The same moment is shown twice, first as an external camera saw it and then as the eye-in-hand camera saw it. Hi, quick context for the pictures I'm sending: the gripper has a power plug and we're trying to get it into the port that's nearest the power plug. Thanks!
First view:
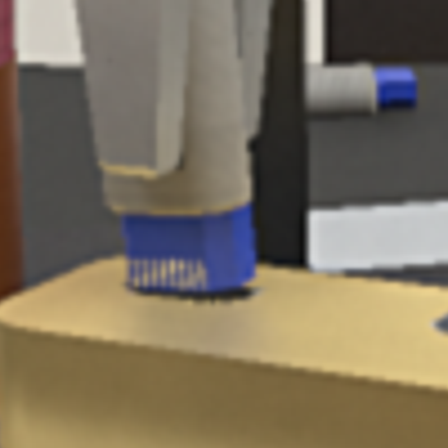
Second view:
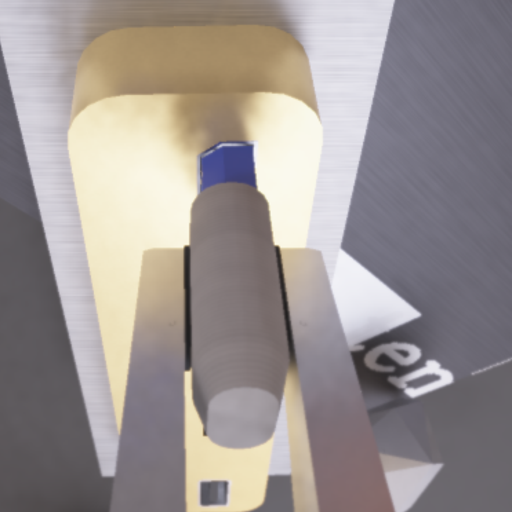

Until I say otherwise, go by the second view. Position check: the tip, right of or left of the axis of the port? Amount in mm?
Left, 0.2 mm
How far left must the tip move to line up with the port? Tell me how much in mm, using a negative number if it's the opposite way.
-0.2
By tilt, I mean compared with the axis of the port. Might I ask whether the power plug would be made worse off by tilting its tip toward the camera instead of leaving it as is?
No
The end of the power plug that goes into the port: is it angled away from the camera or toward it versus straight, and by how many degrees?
Away from the camera, 5°
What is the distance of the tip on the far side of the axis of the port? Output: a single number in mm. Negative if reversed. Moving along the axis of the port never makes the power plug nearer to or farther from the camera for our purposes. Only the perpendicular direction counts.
-0.2
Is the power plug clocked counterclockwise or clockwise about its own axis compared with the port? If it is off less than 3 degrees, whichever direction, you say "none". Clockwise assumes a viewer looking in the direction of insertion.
none
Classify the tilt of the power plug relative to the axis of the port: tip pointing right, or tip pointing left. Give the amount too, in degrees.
0 degrees
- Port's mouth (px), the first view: x=188, y=289
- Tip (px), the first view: x=186, y=283
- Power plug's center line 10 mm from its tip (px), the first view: x=178, y=208
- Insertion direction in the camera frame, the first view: [0.04, 0.99, 0.17]
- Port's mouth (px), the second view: x=225, y=182
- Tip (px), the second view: x=225, y=184
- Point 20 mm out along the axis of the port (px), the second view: x=231, y=277
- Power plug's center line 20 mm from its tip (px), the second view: x=231, y=273
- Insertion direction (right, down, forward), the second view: [0.00, -0.76, 0.65]
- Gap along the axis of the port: 0.8 mm
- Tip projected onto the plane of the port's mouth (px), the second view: x=224, y=181
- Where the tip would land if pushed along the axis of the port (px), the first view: x=186, y=289
